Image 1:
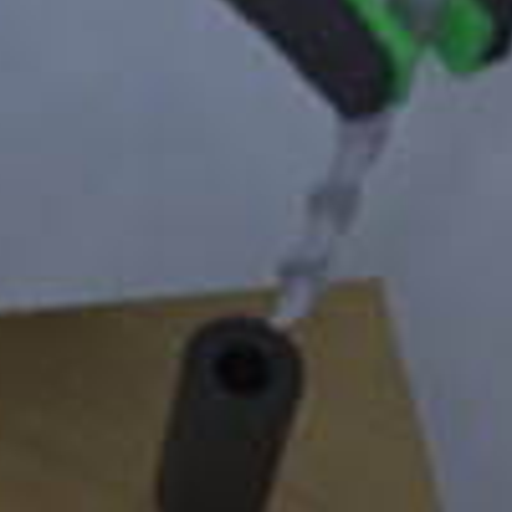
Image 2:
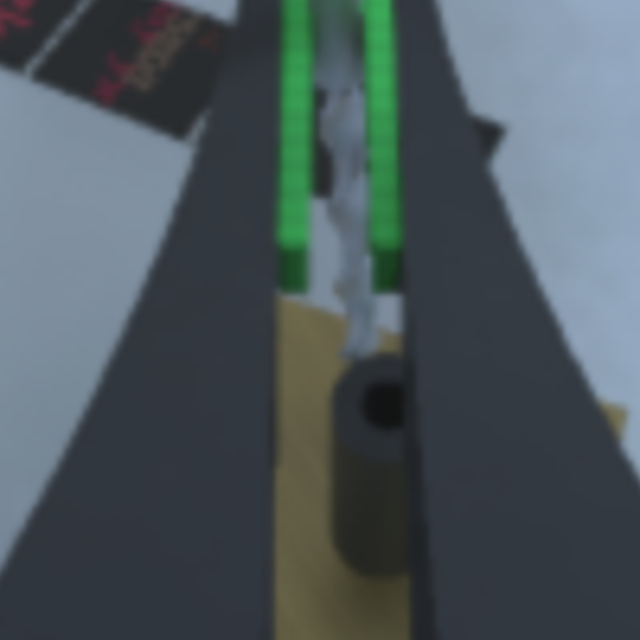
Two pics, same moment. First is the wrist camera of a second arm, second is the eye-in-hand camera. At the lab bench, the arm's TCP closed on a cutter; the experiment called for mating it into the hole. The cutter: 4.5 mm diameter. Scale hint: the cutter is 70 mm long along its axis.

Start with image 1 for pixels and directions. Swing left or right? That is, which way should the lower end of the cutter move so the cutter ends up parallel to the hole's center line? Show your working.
Lower end at [286, 310]
30 mm back along its center line: [365, 120]
If it were straight, that would be at [340, 118]
The difference has a component of 24.4 px right
At about 12.48 px/mm, that's 24.4 / 12.48 = 2.0 mm
Its top leans asin(2.0 / 30) = 4° that way, so its lower end points left
Answer: Right
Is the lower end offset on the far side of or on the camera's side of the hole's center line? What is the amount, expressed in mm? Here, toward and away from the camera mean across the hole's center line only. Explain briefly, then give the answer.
Image 1: lower end at [286, 310], hole at [243, 369]
Image 2: lower end at [360, 347], hole at [387, 405]
Let g be the gap along the axis, d the offset away from image 1's camera, and s the offset to the right in image 1
s ≈ 2.4 mm
In image 1 it looks 6.2 mm out along the axis: 0.51 g + 0.86 d - 0.01 s = 6.2
In image 2 it looks 5.0 mm out along the axis: 0.5 g - 0.66 d + 0.56 s = 5.0
Solving: g = 9.5 mm, d = 1.6 mm
Answer: 1.6 mm to the far side
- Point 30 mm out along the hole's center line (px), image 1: [290, 190]
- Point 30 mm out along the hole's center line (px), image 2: [396, 223]
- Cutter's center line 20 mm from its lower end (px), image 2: [350, 216]
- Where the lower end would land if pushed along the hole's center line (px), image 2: [358, 400]
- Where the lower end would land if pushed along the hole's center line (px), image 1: [272, 362]
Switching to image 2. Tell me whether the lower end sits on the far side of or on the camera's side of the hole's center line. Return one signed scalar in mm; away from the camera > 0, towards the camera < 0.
+0.4
